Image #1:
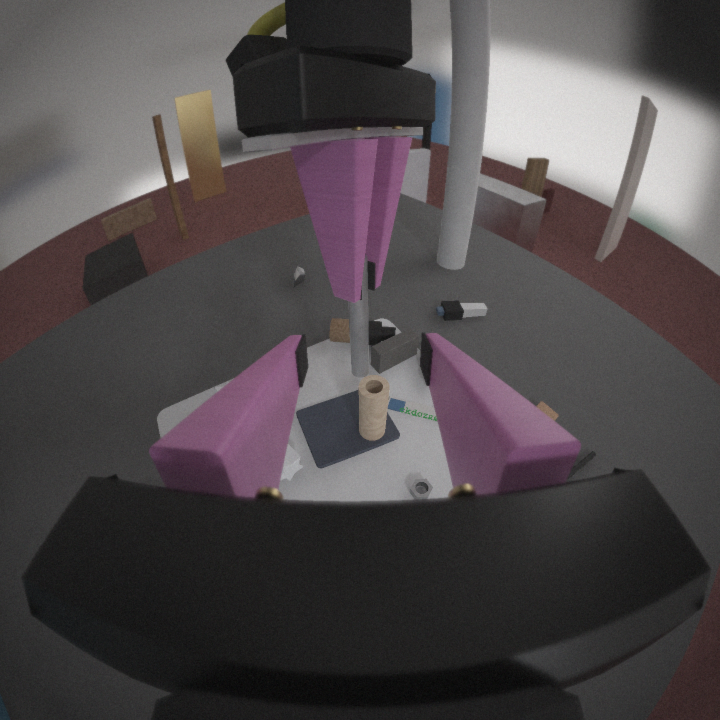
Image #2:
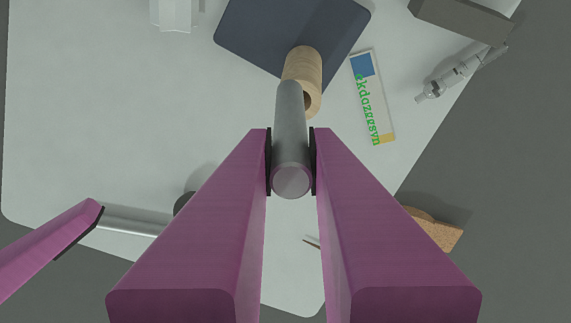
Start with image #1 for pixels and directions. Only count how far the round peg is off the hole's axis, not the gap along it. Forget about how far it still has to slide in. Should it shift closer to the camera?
Yes
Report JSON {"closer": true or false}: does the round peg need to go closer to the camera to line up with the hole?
{"closer": true}
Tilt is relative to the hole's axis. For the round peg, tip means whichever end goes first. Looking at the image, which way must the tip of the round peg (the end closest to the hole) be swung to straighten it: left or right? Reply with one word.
left
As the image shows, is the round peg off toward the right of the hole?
No
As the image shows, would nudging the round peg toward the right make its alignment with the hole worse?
No
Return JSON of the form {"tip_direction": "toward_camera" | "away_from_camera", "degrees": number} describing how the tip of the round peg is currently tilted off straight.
{"tip_direction": "toward_camera", "degrees": 6.3}
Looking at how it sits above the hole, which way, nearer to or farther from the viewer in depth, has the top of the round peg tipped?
Away from the viewer
